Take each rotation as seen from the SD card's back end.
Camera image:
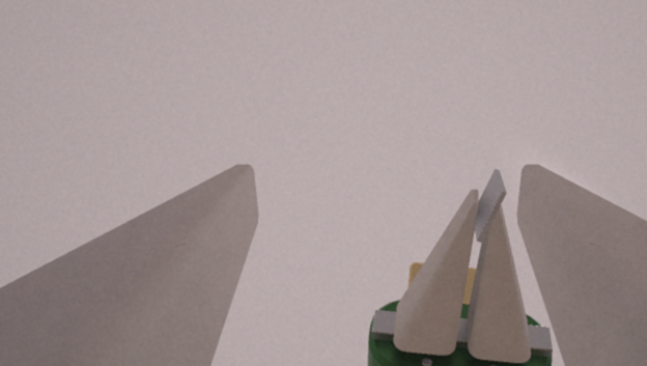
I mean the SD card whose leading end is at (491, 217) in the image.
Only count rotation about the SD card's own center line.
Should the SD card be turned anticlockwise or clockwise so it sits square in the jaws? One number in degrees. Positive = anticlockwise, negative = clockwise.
-18
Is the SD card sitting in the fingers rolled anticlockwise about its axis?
Yes
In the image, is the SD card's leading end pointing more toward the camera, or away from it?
Toward
